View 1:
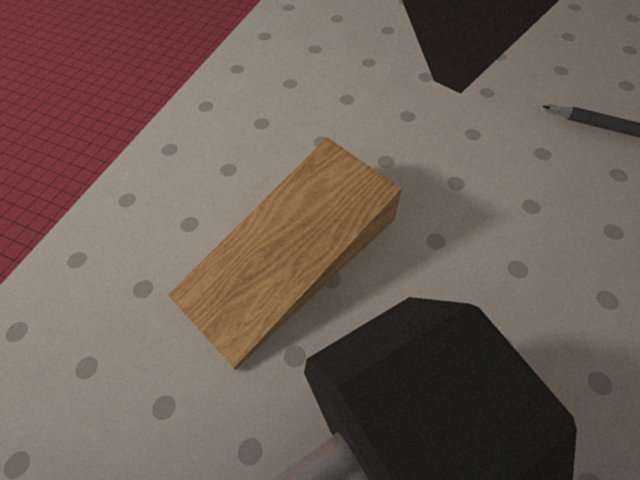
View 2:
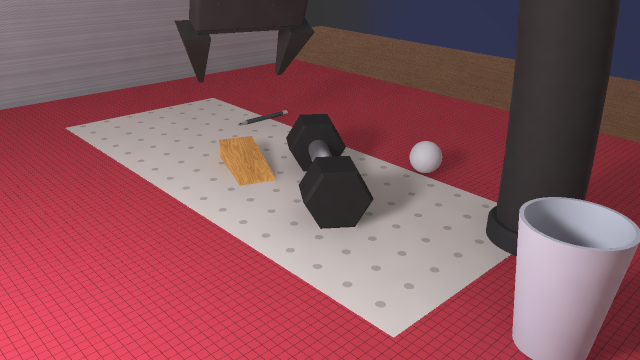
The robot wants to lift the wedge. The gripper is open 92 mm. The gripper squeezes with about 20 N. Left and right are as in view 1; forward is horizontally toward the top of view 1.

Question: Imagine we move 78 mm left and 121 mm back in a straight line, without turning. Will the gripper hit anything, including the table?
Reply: No
